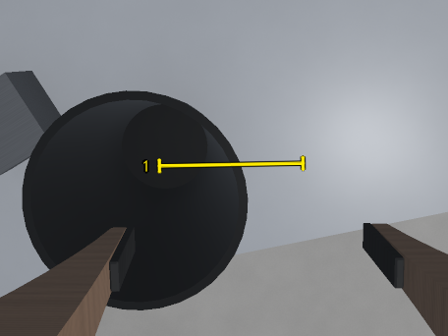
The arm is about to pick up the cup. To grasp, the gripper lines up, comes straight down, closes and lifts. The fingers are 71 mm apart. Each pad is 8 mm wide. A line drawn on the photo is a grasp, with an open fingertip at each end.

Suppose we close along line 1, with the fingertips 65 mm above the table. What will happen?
It's held firmly, and lifts cleanly.
